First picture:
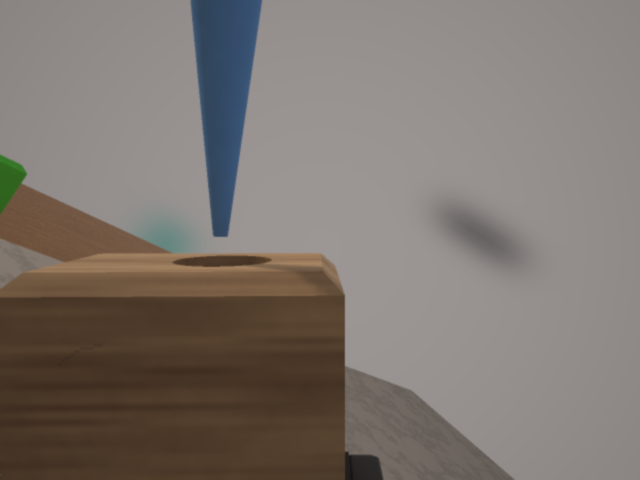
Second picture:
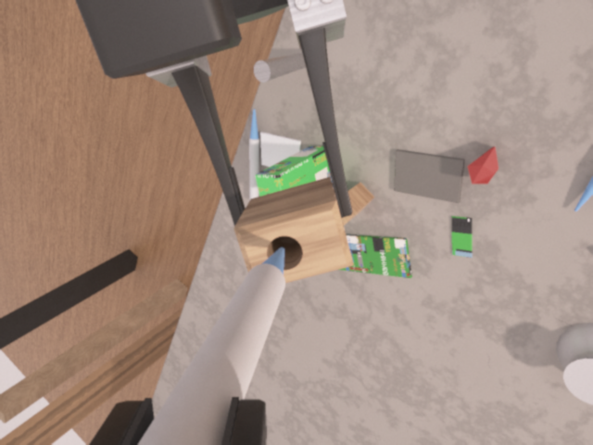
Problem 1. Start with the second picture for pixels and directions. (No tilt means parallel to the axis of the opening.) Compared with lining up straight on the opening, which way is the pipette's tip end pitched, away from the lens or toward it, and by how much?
Away from the lens, 2°
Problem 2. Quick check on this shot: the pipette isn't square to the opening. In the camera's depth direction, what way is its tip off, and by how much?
Away from the camera, 2°
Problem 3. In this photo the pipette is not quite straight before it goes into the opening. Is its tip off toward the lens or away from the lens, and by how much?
Away from the lens, 2°
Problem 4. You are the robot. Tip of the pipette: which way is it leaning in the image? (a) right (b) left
a
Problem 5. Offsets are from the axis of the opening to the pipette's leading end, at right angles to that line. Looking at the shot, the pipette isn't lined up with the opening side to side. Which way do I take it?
Right
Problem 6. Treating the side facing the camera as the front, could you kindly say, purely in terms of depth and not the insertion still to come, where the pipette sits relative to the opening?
In front of it
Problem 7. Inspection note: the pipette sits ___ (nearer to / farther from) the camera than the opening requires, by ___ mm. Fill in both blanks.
Nearer to, 1.8 mm
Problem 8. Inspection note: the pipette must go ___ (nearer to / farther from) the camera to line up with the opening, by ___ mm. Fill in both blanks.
Farther from, 1.8 mm
